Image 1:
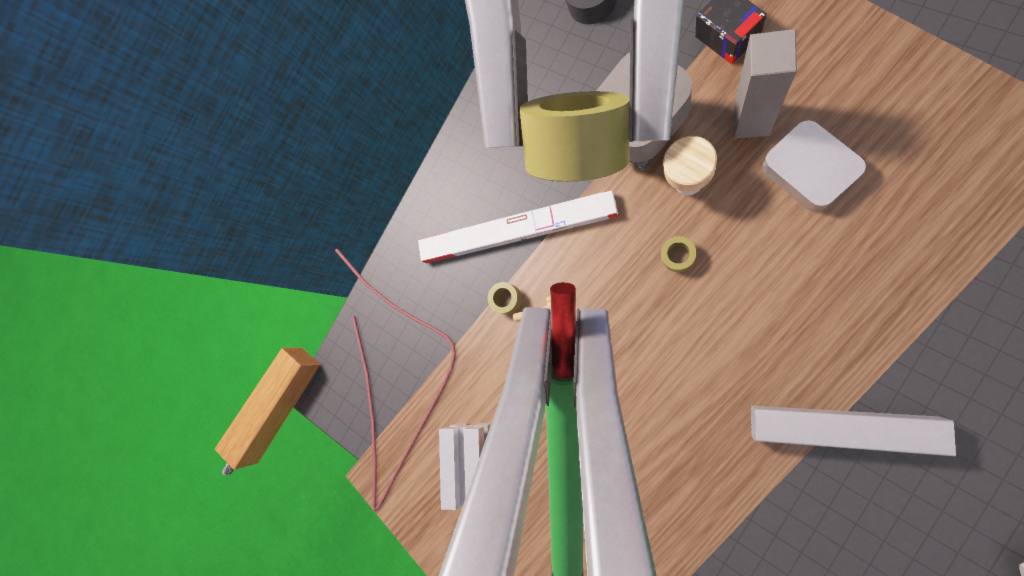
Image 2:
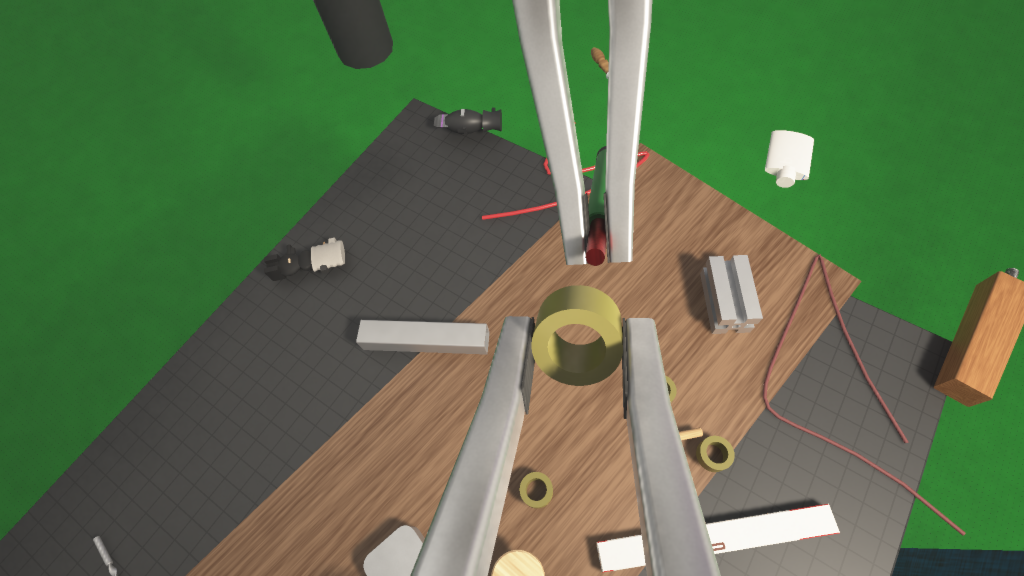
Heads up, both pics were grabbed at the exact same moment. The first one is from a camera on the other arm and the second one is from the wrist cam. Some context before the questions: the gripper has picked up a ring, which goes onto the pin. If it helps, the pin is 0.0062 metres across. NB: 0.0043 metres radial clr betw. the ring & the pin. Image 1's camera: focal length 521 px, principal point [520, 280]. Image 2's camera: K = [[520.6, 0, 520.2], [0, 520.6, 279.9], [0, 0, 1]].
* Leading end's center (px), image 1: [576, 164]
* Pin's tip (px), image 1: [562, 288]
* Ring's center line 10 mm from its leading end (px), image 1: [574, 119]
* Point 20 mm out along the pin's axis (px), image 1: [561, 209]
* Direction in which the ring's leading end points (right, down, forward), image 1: [0.10, 0.86, 0.50]
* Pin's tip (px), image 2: [595, 257]
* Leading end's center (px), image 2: [579, 322]
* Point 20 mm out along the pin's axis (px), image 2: [591, 289]
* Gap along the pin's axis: 29 mm
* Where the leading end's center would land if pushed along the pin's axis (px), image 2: [586, 272]
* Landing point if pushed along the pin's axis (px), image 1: [577, 278]

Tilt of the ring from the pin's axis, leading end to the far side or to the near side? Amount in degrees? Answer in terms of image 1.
Far side, 3 degrees

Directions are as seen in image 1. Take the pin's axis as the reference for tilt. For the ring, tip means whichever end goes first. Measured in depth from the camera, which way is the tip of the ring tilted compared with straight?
Away from the camera

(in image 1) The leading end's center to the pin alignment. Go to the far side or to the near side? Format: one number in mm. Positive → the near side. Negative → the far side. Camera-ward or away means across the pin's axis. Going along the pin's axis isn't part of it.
5

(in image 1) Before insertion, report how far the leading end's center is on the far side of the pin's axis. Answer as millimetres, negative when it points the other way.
5

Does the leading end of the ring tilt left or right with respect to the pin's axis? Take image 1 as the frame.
Right

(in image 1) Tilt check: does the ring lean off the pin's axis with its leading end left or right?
Right

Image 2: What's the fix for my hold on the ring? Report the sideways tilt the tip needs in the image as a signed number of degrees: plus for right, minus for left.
2°
